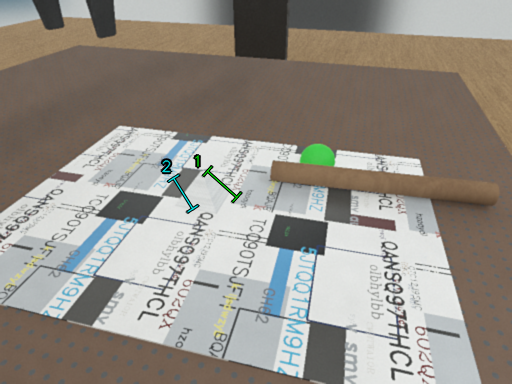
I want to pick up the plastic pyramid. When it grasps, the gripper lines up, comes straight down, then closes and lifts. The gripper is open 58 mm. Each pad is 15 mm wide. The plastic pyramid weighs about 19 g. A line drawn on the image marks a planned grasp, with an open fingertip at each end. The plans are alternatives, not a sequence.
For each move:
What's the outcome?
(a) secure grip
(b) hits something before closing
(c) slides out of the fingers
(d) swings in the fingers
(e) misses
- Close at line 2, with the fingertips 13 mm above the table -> c
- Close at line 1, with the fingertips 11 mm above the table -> c
